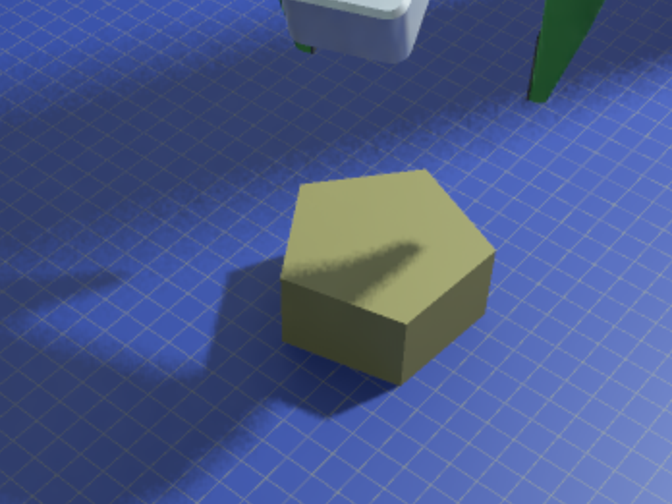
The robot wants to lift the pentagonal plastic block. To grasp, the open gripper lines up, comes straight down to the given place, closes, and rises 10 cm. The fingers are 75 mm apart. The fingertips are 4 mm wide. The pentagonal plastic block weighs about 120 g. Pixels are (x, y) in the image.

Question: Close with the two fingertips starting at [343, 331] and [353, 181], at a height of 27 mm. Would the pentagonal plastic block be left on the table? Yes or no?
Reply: No
